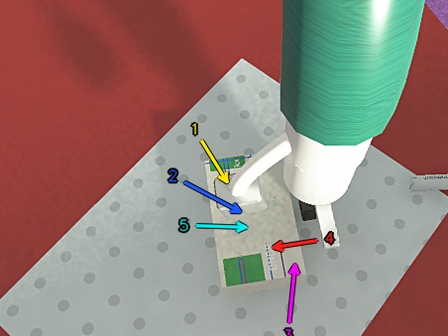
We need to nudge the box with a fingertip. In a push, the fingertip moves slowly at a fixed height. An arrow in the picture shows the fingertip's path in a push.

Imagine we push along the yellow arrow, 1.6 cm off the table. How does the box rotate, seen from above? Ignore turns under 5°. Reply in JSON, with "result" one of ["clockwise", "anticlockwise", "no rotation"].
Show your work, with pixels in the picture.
The push goes from (202, 141) to (226, 181).
In the picture, it goes mostly down.
The center of mass is at (253, 222).
The push's line passes through the center of mass.
Pushing down, through the center of mass, slides it with almost no turn.
Answer: {"result": "no rotation"}
